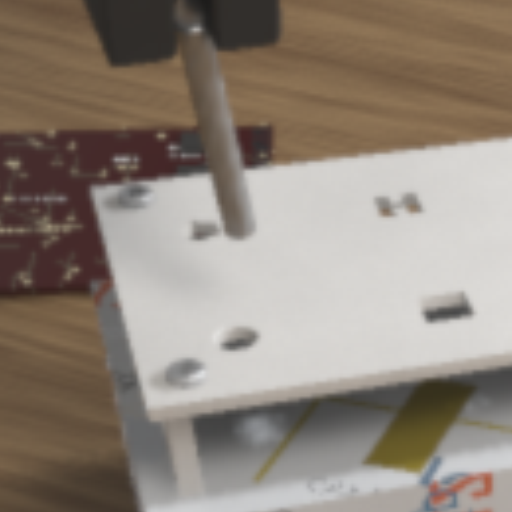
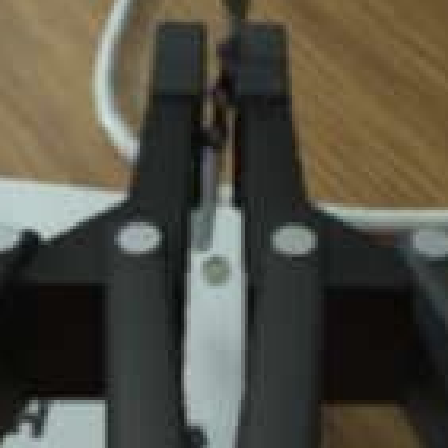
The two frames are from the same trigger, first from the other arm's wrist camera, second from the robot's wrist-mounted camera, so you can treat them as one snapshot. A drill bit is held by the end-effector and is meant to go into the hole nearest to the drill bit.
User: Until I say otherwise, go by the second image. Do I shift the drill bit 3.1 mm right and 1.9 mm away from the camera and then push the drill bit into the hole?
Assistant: No. Tilt the drill bit's rear end 5° left and 4° toward the camera, pivoting on its bottom. Then make that move, and slide it straight in.

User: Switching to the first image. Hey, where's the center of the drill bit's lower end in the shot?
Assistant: (241, 232)

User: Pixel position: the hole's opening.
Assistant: (235, 337)

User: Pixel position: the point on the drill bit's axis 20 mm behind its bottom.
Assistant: (207, 93)

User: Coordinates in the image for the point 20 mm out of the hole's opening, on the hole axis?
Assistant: (213, 199)

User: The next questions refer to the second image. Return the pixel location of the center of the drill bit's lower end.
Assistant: (199, 243)

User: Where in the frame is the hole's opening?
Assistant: (216, 271)

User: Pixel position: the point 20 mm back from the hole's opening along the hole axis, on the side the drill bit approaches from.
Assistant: (217, 215)

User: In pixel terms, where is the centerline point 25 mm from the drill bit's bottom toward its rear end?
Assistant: (212, 156)

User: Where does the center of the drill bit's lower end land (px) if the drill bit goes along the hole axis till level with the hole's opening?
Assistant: (199, 281)

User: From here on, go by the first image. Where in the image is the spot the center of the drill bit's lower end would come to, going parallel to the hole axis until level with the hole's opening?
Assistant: (255, 325)

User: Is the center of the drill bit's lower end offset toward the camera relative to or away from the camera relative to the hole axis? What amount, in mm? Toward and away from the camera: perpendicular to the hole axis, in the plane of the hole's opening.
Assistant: 2.5 mm away

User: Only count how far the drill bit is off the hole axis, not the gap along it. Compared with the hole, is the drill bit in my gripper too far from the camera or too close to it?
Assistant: It's too far from the camera.
